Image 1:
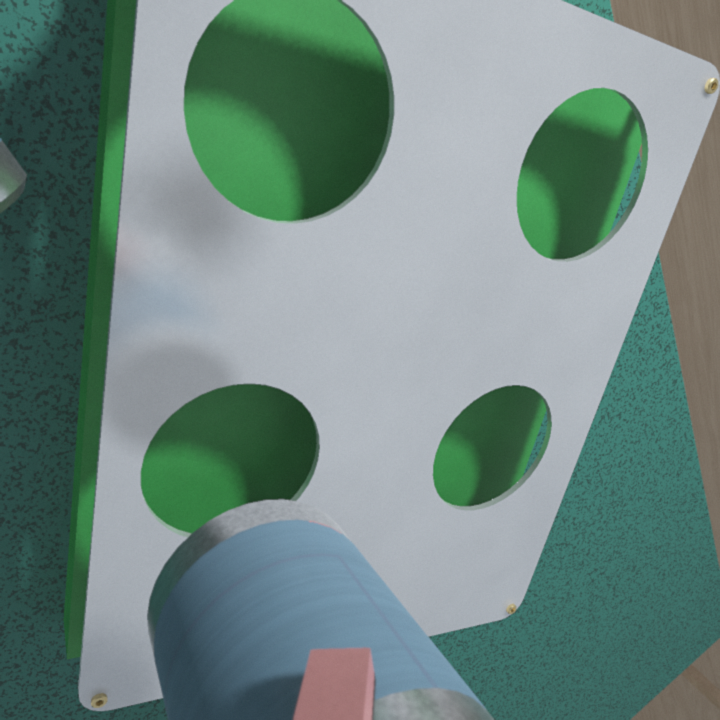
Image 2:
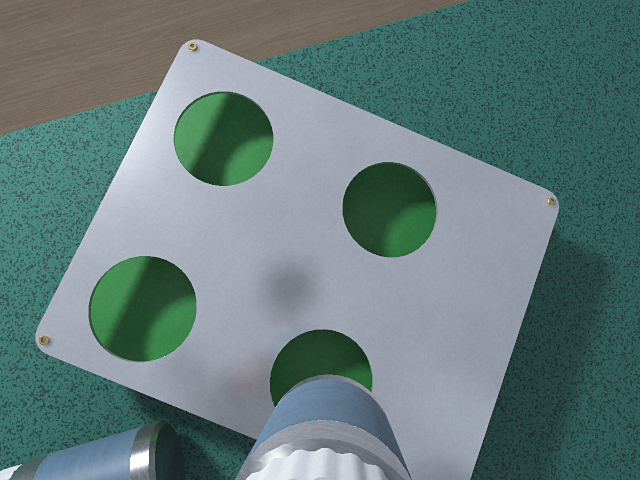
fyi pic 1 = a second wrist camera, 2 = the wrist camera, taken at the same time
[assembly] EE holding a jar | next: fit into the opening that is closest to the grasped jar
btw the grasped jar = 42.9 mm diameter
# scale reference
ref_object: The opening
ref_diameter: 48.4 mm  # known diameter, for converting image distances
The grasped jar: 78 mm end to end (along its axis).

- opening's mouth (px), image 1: (235, 465)
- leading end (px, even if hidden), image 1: (254, 589)
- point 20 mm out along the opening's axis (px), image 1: (258, 510)
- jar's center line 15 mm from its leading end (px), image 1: (277, 637)
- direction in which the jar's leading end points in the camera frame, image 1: [-0.44, -0.29, 0.85]
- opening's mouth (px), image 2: (321, 382)
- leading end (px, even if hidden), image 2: (329, 436)
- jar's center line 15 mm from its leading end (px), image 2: (328, 453)
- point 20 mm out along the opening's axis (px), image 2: (325, 394)
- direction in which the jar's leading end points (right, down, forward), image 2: [0.05, 0.14, 0.99]
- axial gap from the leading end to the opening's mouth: 42.7 mm
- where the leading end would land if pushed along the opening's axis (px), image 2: (320, 400)
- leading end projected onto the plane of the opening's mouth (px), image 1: (204, 475)

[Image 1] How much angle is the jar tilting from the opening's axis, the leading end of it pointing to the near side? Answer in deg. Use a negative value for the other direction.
-7

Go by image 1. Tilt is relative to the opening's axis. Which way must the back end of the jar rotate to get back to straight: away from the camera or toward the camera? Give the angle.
Away from the camera, 7°
